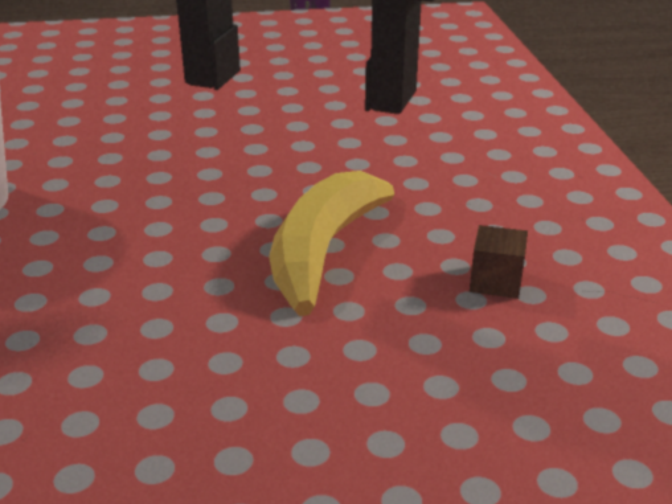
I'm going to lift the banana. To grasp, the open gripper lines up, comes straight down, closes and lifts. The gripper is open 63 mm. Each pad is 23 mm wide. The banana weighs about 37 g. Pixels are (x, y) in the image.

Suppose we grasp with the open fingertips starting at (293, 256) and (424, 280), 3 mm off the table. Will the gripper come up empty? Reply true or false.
true
